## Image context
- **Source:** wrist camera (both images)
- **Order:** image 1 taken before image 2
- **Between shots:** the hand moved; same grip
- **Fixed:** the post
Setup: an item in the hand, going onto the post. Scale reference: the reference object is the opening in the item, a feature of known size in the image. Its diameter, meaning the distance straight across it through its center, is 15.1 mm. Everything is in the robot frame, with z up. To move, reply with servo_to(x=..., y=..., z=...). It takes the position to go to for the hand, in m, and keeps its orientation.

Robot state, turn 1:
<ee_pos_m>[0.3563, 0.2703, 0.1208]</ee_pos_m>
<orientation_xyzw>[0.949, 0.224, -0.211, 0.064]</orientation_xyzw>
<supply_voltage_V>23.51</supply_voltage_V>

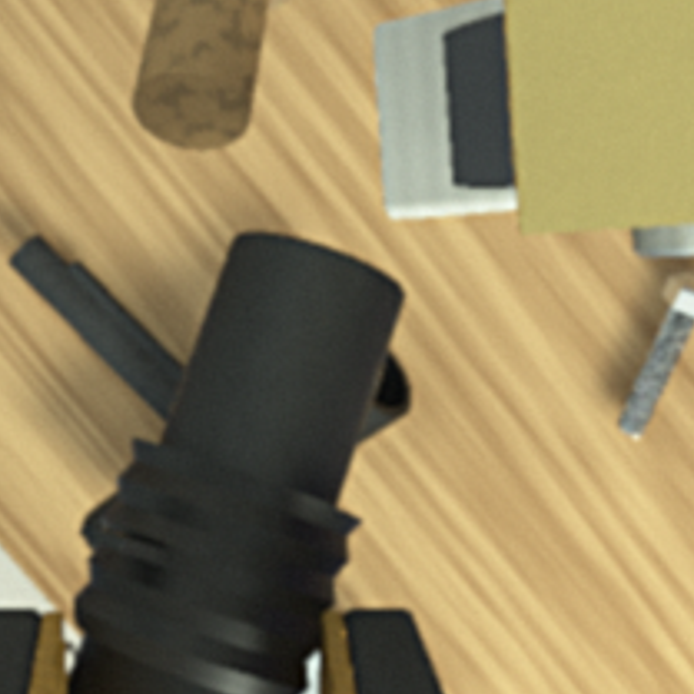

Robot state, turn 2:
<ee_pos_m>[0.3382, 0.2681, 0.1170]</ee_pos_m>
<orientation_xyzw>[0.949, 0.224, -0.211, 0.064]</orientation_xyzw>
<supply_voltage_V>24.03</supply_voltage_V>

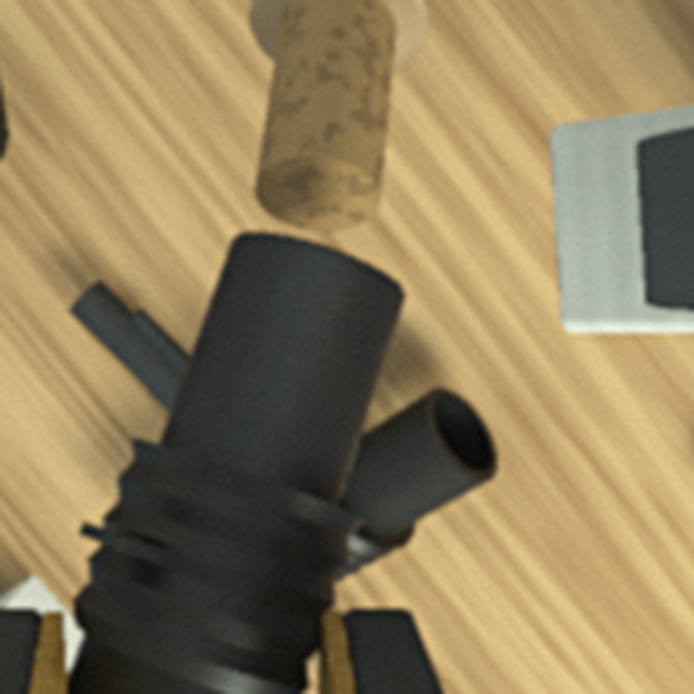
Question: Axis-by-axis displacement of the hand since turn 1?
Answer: [-0.0181, -0.0022, -0.0038]
